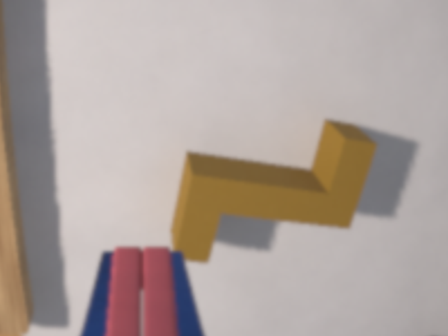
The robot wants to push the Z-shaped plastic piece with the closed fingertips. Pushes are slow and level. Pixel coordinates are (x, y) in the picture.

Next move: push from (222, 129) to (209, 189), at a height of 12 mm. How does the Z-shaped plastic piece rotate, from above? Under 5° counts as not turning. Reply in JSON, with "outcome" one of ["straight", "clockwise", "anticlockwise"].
{"outcome": "anticlockwise"}
